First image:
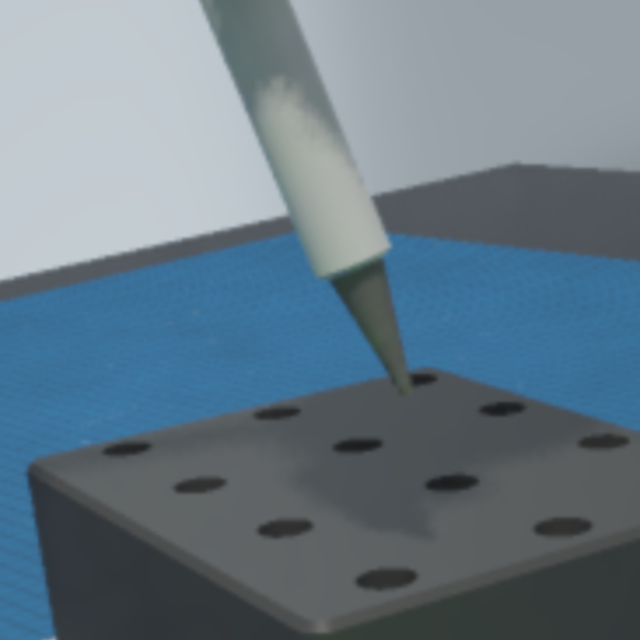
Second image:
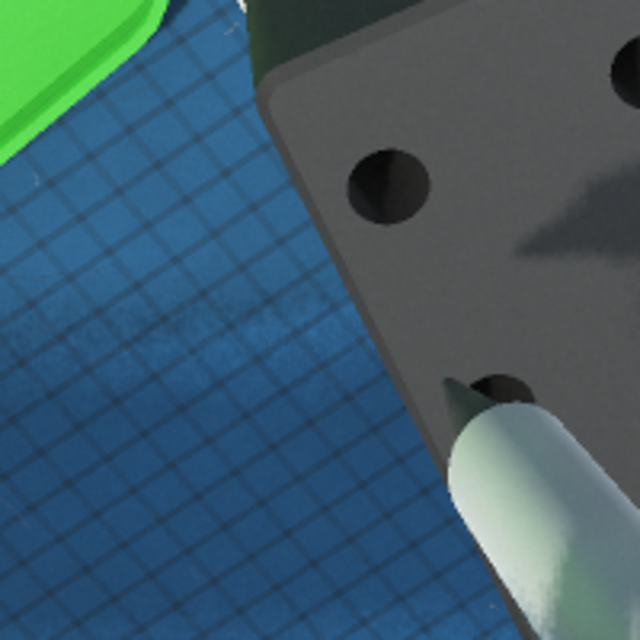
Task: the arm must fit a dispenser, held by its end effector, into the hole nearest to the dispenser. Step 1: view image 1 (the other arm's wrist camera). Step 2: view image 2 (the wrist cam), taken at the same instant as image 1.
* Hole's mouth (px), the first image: [386, 578]
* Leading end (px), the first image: [407, 393]
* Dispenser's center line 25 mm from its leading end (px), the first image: [349, 254]
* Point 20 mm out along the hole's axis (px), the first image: [375, 468]
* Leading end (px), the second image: [448, 386]
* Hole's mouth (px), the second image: [388, 187]
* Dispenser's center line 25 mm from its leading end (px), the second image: [516, 475]
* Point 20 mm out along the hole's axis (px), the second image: [410, 275]
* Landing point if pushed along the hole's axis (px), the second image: [408, 233]
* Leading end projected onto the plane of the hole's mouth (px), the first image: [423, 568]
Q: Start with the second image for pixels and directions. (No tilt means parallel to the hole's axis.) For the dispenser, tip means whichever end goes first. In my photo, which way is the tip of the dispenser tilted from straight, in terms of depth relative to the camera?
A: Away from the camera
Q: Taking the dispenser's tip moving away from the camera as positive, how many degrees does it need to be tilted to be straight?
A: -15.0°
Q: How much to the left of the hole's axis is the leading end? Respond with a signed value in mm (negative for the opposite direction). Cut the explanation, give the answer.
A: -1.1
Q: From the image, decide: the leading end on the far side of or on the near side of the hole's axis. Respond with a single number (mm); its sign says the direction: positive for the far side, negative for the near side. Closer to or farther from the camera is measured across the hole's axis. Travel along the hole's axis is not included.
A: 7.3
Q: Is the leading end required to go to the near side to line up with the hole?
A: Yes
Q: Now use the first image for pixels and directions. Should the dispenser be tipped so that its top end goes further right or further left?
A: right
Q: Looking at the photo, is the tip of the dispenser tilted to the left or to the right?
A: To the right.
